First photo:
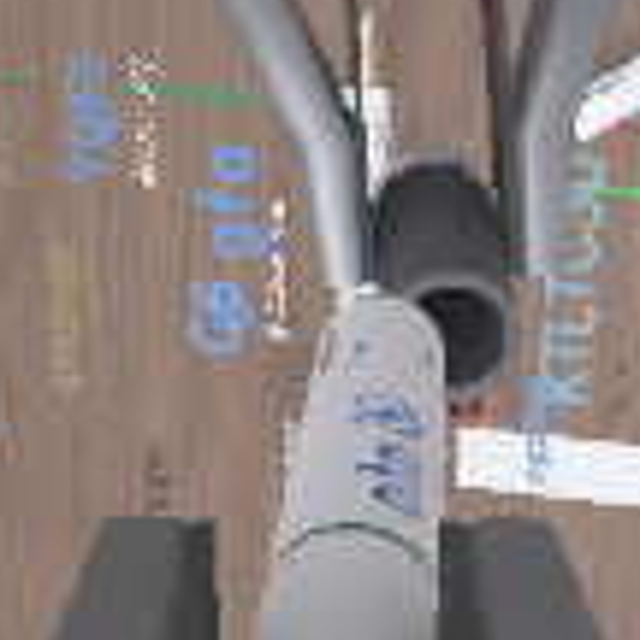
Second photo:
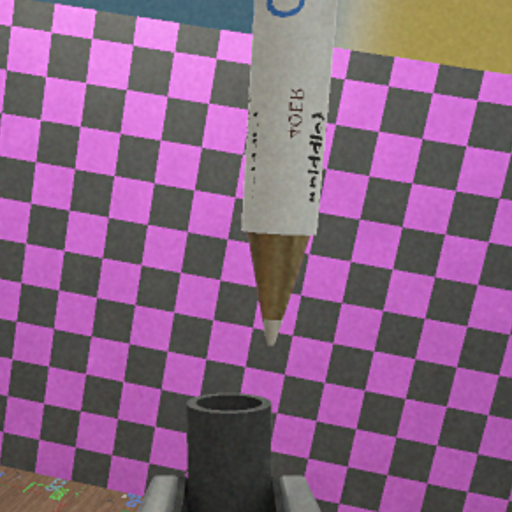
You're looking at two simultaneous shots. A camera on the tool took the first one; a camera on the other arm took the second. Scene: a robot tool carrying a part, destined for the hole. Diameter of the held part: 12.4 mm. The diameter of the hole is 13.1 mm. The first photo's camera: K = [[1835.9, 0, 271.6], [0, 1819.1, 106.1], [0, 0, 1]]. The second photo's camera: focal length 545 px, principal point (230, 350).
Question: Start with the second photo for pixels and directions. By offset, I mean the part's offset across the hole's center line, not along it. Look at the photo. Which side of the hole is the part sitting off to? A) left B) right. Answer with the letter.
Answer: B
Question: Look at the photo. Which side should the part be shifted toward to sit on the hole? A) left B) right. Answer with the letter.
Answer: A
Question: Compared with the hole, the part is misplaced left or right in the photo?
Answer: Right
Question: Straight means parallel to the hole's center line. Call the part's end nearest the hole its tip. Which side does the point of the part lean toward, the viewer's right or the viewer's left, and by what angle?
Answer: The viewer's left, 3.2°
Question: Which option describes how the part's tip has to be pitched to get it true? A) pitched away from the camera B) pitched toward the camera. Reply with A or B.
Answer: B
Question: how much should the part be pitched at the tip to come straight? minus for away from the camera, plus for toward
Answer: +6.9°
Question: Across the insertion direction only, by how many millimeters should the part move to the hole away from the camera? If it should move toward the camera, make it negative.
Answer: +10.2 mm
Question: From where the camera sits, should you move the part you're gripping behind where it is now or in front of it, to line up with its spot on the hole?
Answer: Behind
